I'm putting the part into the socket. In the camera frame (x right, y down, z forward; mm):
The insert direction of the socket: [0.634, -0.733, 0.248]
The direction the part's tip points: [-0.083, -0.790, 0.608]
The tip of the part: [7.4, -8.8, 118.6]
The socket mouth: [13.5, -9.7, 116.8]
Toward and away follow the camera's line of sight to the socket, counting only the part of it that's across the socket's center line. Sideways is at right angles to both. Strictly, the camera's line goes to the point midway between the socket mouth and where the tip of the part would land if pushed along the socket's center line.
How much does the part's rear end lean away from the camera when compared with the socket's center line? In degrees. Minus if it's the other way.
-33.3

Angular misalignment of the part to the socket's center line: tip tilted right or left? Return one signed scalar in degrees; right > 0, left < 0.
-35.9

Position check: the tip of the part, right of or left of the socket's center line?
Left

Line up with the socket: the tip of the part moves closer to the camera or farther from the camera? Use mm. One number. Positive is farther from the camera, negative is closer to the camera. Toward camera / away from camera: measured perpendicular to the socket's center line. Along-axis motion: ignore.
-2.8
